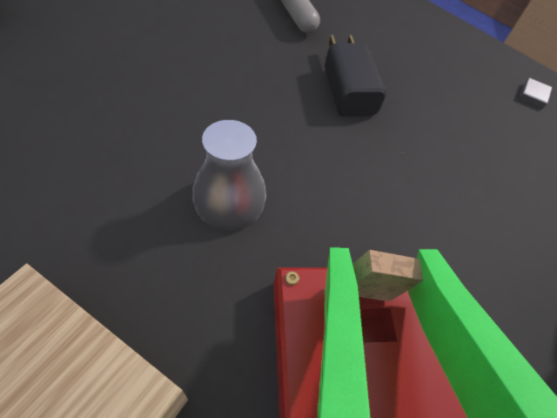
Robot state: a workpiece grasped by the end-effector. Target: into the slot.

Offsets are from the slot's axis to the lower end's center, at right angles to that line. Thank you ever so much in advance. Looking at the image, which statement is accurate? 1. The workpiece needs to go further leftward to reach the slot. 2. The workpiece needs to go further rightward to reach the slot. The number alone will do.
1
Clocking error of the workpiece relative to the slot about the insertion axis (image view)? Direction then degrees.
CW 4 deg
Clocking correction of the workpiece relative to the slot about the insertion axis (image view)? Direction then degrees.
CCW 4 deg
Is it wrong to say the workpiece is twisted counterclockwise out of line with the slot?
Yes
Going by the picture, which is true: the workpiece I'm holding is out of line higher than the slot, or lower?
higher
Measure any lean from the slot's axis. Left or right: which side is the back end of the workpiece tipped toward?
Right
